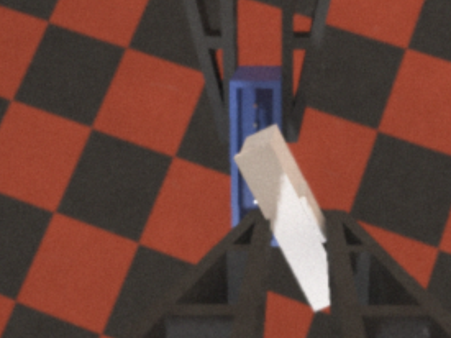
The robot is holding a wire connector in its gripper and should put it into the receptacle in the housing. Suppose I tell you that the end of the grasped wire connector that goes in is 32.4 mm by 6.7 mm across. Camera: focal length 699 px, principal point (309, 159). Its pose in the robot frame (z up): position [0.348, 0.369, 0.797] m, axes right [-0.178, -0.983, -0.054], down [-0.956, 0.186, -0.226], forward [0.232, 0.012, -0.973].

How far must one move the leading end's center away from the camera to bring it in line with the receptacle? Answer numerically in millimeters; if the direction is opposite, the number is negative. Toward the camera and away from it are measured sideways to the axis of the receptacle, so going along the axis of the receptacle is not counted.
-5
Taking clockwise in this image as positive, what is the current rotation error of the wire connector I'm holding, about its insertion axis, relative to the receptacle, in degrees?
-26°
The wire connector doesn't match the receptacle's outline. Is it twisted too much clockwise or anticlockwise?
anticlockwise
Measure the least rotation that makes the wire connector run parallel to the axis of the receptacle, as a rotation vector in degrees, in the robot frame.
[2, 1, 1]
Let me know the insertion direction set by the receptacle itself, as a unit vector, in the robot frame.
[0.48, -0.02, -0.88]
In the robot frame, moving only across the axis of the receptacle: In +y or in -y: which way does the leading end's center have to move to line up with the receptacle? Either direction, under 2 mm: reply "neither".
+y
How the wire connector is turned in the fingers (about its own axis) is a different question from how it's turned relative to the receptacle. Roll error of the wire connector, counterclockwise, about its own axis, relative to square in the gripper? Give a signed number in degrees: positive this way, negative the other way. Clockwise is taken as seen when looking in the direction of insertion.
26
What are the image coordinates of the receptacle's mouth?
(255, 166)
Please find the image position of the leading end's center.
(296, 198)
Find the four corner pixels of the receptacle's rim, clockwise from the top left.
(236, 87), (272, 88), (272, 240), (238, 239)
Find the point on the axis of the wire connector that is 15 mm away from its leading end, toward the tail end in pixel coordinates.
(293, 225)
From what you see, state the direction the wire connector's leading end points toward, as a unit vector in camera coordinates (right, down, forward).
[0.02, -0.29, 0.96]
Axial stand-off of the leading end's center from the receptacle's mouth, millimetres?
3 mm
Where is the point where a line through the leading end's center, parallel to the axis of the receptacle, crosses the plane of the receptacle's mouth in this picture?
(296, 194)
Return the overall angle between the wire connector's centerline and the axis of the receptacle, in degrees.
2°
